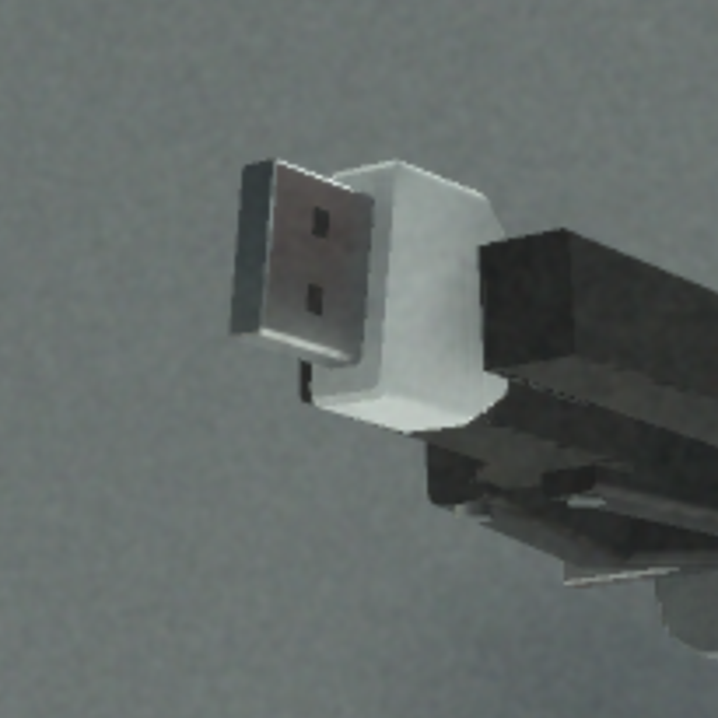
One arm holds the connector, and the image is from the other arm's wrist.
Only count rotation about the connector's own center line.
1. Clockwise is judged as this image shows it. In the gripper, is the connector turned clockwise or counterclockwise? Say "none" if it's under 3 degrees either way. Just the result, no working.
clockwise
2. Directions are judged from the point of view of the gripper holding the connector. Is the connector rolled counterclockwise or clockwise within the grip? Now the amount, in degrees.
6 degrees counterclockwise
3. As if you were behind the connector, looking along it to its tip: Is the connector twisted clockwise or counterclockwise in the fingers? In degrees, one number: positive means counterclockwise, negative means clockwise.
6
